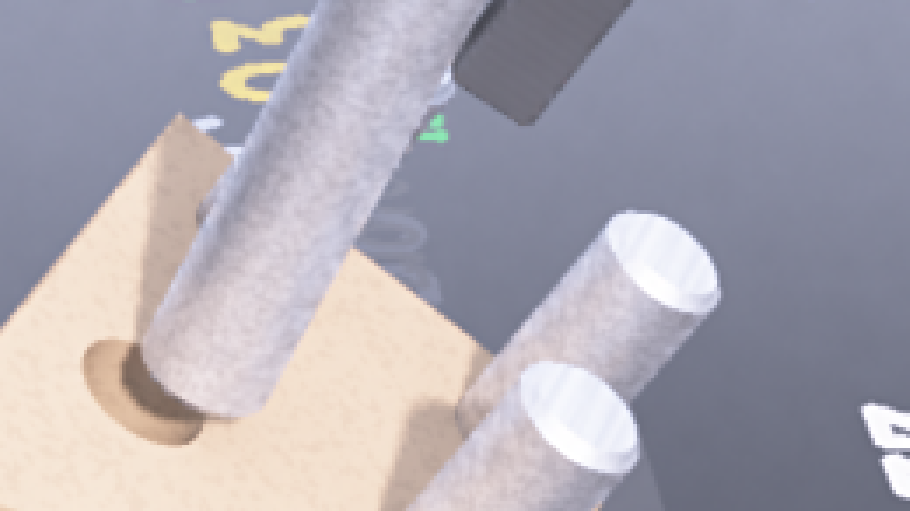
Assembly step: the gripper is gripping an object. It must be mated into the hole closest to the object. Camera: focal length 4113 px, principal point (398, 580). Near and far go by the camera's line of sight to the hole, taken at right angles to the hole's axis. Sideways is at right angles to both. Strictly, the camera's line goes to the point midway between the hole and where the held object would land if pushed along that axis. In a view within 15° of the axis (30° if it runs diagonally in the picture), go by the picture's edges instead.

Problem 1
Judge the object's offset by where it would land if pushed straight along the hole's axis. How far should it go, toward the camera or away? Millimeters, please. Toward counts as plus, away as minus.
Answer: +4 mm
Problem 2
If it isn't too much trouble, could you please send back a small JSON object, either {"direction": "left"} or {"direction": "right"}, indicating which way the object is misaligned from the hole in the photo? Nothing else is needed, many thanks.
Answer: {"direction": "right"}
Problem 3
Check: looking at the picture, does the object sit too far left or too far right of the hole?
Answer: Too far right
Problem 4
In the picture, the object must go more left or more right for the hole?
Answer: More left
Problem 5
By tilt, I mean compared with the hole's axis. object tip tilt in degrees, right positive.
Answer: 9
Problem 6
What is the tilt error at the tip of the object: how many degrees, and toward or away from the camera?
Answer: 5° toward the camera
